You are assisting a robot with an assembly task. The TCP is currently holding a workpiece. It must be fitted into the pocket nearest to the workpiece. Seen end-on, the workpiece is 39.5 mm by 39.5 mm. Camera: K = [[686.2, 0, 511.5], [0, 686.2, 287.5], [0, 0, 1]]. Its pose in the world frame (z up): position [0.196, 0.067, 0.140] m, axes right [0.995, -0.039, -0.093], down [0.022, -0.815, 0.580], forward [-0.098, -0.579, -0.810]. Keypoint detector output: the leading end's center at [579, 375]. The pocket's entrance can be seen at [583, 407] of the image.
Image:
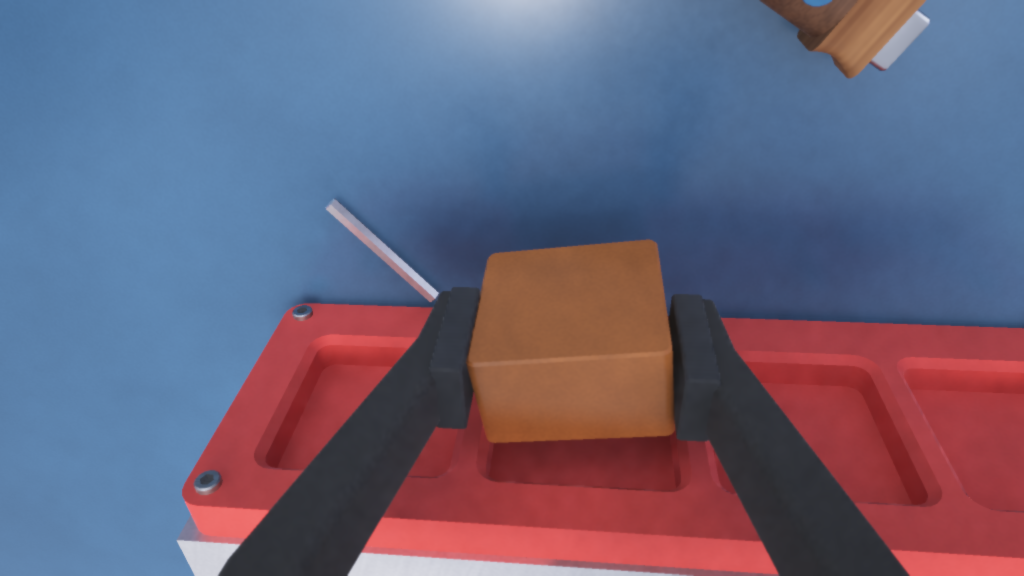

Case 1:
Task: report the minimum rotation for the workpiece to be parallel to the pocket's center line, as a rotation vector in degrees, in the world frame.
[-1, 0, -8]
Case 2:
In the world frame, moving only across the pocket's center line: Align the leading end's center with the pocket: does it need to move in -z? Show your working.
Move right ≈ 1.1 mm, along [1.00, -0.01, 0.02]
Move away from the camera ≈ -0.8 mm, along [0.02, 0.00, -1.00]
z: 1.1 × 0.02 + -0.8 × -1.0 = 0.8 mm
Answer: No
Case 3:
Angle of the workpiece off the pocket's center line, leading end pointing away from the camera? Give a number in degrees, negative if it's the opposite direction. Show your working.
If it were straight, the workpiece would be seen about 47° from end-on
It's seen about 47° from end-on
Its rear end leans 47 - 47 = 0°
Answer: 0
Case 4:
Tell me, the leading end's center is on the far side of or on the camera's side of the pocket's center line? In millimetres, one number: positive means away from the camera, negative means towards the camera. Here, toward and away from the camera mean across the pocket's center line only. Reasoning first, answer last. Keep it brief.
Leading end at [579, 375], pocket at [583, 407]
Gap along the axis ≈ 9.6 mm
Pushed straight in, it lands at [578, 404]
Its miss has a component of 2.3 px away from the camera
Scale that way ≈ 3.02 px/mm
Offset = 2.3 / 3.02 = 0.8 mm
Answer: 0.8
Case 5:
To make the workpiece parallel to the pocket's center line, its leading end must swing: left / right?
Left
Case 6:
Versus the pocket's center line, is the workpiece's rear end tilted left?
Yes
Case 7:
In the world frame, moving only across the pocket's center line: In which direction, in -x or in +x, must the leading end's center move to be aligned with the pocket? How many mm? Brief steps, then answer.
Move right ≈ 1.1 mm, along [1.00, -0.01, 0.02]
Move away from the camera ≈ -0.8 mm, along [0.02, 0.00, -1.00]
x: 1.1 × 1.0 + -0.8 × 0.02 = 1.1 mm
Answer: 1.1 mm +x
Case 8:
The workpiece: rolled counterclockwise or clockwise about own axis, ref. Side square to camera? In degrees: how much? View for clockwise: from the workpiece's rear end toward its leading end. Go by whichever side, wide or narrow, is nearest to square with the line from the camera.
6° clockwise
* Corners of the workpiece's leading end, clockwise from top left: [506, 327], [658, 316], [673, 435], [488, 442]
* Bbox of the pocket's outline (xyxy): [483, 346, 684, 485]
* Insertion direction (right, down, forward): [0.03, 0.81, 0.58]
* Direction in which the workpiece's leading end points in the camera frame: [0.16, 0.80, 0.58]
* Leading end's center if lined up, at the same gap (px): [584, 377]
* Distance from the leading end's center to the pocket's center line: 1.3 mm
